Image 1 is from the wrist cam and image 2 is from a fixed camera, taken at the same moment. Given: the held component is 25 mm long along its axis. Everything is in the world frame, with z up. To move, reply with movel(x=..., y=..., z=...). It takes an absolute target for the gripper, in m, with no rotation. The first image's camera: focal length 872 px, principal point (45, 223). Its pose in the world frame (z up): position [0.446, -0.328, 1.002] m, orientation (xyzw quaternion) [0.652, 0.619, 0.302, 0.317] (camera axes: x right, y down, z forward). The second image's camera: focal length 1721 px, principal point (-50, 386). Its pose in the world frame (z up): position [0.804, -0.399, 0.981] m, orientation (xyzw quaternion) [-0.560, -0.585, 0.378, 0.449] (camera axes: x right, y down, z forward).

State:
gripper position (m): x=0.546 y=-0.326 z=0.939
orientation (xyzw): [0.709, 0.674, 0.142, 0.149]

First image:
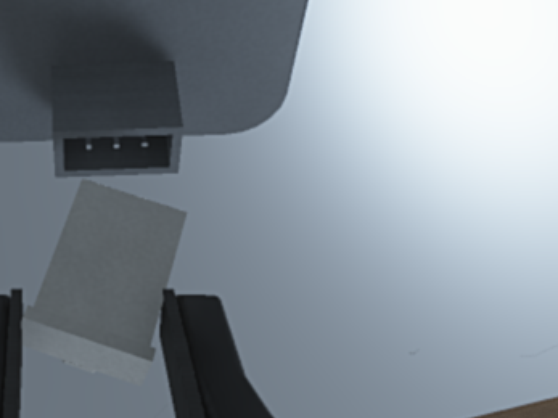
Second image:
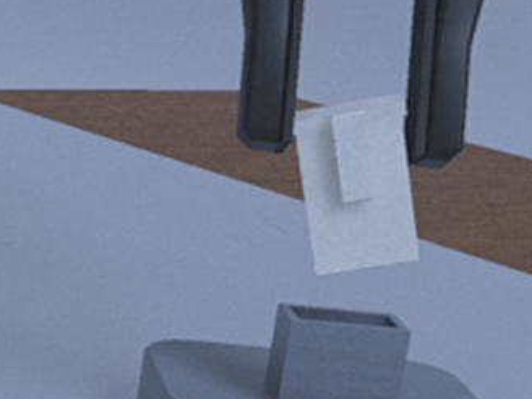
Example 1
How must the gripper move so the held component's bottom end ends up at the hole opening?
movel(x=0.544, y=-0.327, z=0.930)
